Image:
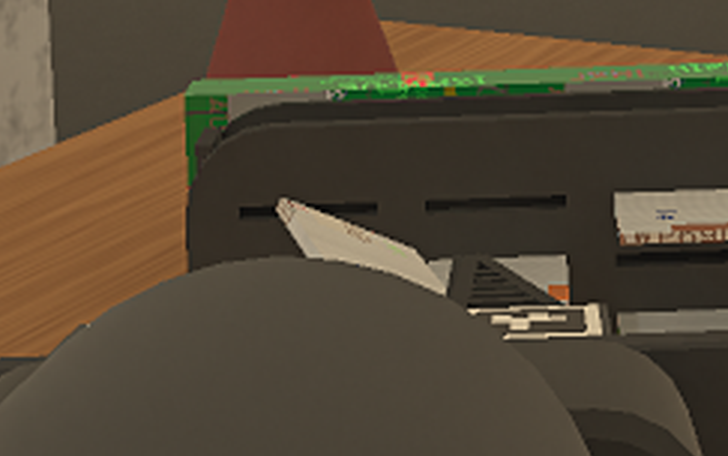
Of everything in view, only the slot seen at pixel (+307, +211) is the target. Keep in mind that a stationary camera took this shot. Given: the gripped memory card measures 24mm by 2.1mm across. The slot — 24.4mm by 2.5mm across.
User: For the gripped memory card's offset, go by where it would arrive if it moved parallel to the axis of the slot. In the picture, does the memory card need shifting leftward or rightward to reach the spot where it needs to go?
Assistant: It needs shifting leftward.
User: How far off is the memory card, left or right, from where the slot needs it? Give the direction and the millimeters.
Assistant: 6.8 mm right
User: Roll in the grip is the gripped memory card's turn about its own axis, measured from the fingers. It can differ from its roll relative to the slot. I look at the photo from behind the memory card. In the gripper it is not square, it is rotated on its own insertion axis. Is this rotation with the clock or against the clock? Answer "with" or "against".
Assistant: with
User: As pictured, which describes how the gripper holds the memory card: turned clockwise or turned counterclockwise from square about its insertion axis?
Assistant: It's held turned clockwise from square.
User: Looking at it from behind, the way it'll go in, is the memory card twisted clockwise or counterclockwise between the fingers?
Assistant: clockwise
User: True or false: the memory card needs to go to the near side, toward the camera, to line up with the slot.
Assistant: False
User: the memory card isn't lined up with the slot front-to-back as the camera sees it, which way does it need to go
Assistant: back, away from the camera
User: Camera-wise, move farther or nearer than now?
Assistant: Farther
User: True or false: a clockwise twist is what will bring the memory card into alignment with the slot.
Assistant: False
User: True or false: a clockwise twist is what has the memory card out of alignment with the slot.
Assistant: True
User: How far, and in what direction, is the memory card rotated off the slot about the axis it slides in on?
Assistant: 29 degrees clockwise
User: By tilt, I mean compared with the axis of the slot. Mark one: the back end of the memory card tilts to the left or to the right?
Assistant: right
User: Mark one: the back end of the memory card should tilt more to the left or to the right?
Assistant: left
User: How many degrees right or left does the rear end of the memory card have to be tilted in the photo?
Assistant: 19° left.
